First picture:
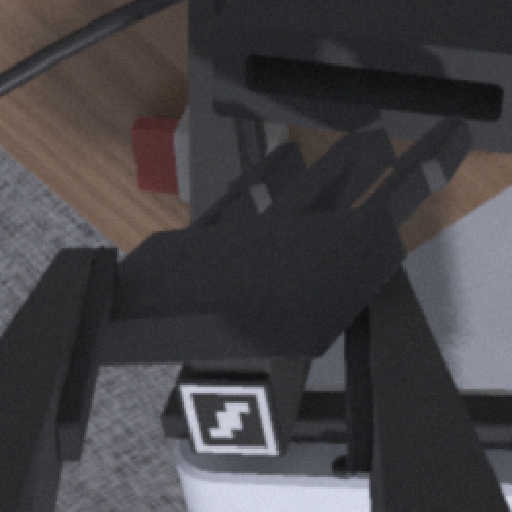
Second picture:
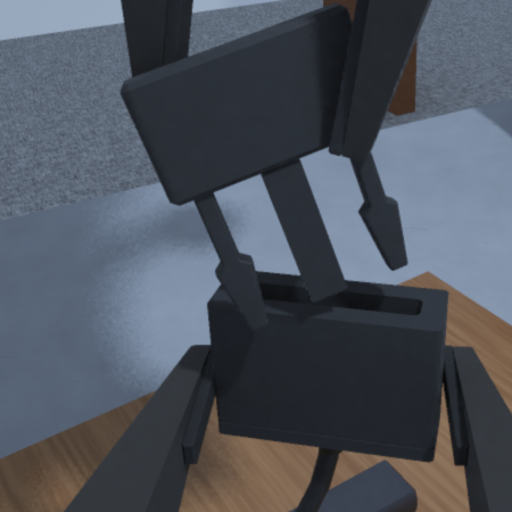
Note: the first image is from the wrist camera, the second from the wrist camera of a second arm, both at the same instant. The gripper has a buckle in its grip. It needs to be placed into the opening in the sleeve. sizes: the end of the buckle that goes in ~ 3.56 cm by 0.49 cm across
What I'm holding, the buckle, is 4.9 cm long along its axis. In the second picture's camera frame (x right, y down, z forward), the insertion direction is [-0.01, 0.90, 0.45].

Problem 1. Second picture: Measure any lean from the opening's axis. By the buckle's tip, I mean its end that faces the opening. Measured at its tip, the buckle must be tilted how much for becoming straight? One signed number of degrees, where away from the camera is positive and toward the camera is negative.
+3°
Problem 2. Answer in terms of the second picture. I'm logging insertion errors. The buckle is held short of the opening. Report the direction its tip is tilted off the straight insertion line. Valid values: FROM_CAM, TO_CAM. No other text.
TO_CAM
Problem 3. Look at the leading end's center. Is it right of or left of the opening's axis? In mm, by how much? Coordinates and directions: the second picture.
left, 0.2 mm
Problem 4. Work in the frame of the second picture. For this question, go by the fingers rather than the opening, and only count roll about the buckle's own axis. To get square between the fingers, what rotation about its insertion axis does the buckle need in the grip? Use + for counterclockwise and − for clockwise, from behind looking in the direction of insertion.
-27°
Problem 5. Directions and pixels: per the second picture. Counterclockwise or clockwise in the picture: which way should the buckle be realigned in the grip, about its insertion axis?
clockwise
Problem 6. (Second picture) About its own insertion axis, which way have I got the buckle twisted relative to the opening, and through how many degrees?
Counterclockwise, through 27 degrees.
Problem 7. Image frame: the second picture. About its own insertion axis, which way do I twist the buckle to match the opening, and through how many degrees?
Clockwise, through 27 degrees.
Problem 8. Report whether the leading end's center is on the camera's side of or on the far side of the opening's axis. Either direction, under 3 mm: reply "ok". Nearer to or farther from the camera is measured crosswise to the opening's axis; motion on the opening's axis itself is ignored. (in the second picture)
camera's side
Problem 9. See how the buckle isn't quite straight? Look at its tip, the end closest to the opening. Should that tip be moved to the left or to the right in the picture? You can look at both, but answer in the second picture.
Left
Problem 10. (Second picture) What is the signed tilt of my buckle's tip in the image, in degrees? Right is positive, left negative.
18°
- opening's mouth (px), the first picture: x=371, y=88
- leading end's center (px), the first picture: x=372, y=144
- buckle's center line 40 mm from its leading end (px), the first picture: x=217, y=297
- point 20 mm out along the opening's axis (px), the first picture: x=347, y=161
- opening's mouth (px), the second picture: x=329, y=298
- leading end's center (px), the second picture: x=328, y=292
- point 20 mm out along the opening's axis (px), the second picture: x=328, y=206
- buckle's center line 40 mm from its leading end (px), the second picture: x=251, y=93
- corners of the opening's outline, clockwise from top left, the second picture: x=246, y=281, x=423, y=299, x=419, y=316, x=236, y=296
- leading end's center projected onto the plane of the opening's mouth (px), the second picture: x=328, y=315
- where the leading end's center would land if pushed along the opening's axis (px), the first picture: x=377, y=127
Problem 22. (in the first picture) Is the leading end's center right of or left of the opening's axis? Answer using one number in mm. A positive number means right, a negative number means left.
+2.5
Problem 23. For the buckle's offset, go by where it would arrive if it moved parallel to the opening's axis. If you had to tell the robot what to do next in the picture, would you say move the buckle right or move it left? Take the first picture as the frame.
I'd say move it left.
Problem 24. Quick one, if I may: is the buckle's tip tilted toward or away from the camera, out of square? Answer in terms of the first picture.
Toward
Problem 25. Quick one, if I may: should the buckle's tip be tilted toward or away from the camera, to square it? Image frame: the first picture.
Away
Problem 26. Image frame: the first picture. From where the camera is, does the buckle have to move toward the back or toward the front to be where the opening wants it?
front
